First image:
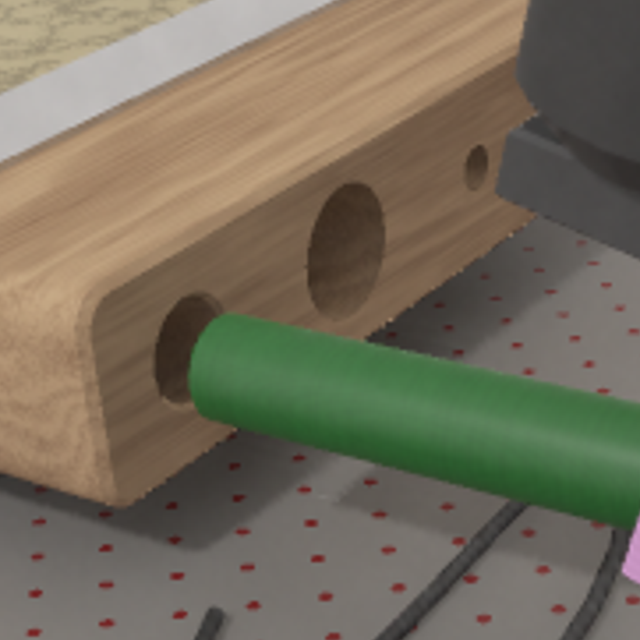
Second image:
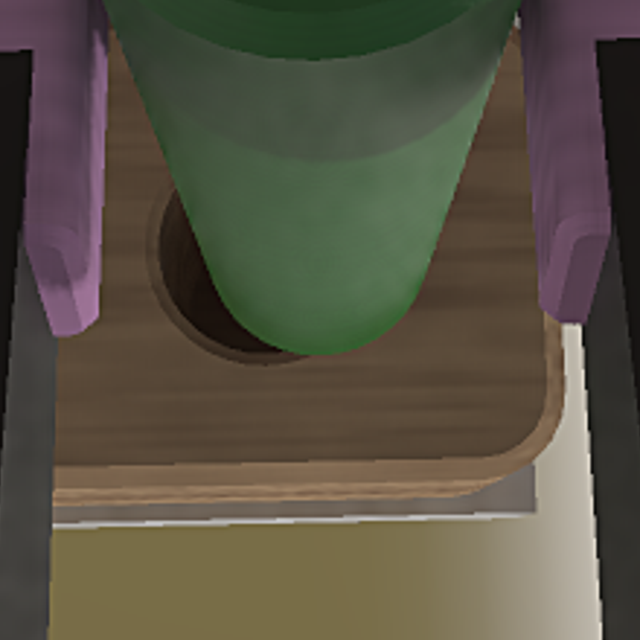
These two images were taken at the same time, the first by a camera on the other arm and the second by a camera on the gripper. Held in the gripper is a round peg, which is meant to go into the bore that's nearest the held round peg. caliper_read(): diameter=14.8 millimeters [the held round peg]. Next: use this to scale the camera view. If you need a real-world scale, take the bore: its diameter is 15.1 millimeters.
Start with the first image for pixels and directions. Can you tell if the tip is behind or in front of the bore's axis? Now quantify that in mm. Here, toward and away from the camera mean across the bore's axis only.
4 mm in front
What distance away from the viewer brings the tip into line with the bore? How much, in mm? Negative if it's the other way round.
+4
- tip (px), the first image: (217, 365)
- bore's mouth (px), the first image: (192, 352)
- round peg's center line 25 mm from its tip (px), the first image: (371, 403)
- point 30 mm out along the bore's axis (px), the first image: (371, 395)
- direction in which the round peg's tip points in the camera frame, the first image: [-0.81, -0.27, 0.52]
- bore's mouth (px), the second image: (264, 243)
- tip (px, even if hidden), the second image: (318, 243)
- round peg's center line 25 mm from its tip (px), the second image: (317, 182)
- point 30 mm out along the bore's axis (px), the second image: (251, 170)
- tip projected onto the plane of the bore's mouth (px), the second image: (318, 258)
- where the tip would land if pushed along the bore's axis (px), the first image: (174, 355)
